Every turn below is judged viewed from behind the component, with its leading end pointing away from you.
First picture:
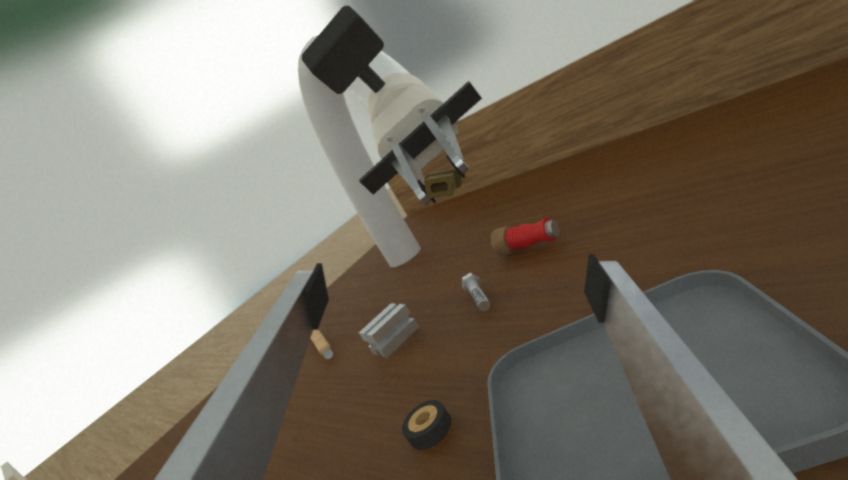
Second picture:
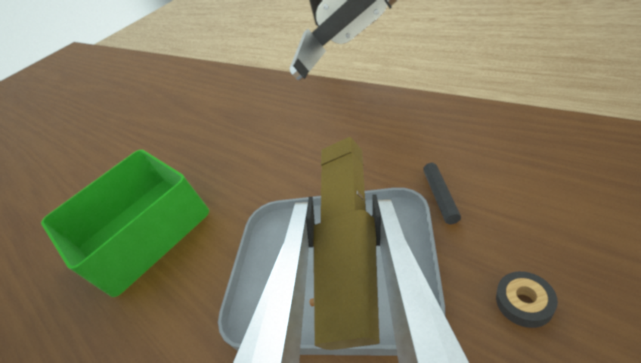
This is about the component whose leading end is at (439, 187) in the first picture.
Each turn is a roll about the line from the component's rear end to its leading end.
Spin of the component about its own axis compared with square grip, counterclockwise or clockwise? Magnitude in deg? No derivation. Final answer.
counterclockwise, 31 deg
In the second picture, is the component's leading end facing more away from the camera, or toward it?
away
